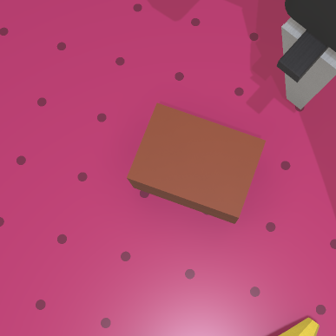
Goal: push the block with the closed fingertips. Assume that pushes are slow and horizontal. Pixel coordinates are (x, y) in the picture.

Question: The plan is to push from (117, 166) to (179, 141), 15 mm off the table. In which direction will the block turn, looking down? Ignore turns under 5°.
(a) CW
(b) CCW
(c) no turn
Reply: a
